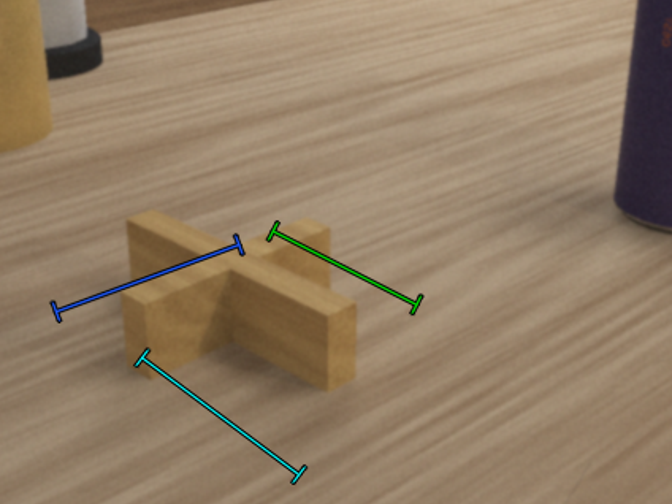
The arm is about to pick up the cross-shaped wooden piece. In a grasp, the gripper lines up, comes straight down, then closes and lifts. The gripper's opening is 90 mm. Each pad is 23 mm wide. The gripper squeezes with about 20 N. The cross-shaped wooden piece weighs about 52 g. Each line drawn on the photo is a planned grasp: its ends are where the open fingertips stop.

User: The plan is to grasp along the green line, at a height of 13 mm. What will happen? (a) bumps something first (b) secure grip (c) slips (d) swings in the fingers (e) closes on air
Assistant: b
